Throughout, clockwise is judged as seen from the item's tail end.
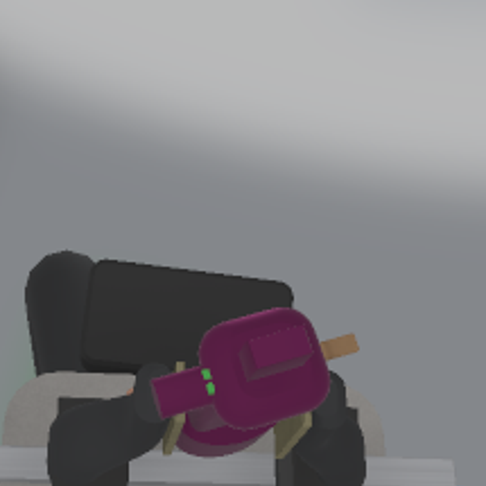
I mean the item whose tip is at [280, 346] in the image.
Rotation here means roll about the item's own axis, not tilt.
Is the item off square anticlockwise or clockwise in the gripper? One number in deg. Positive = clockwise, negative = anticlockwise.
18
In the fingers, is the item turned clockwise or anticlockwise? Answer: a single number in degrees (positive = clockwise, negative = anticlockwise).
18
